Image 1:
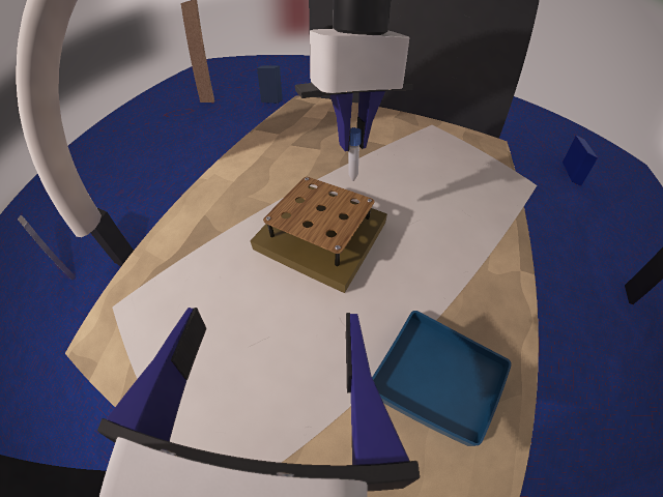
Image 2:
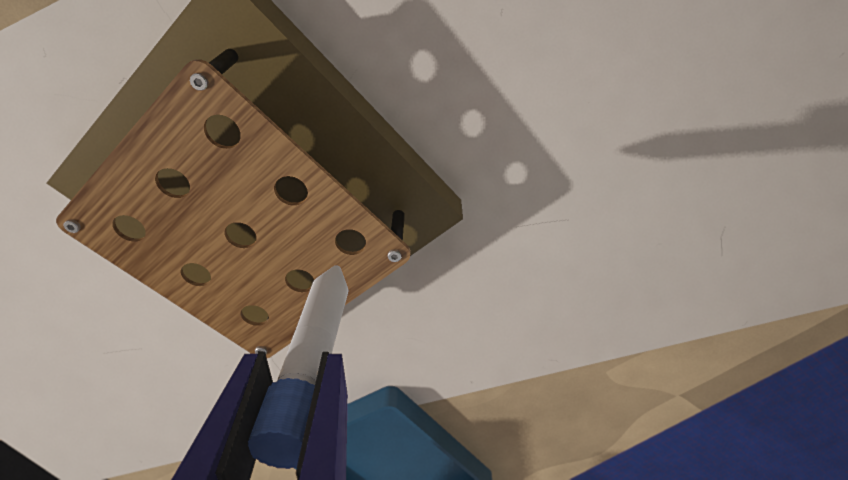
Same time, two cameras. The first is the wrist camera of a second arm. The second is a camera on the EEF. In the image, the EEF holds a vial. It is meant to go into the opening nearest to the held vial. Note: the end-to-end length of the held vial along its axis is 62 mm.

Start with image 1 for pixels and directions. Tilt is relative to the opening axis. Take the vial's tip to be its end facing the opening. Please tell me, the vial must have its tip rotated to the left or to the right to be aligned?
To the left.
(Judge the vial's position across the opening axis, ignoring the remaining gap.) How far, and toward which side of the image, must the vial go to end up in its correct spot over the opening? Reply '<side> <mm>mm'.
right 4mm
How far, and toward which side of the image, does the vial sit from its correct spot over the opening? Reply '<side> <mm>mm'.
left 4mm
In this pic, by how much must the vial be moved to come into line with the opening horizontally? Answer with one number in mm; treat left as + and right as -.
-4 mm
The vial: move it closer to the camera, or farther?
Closer
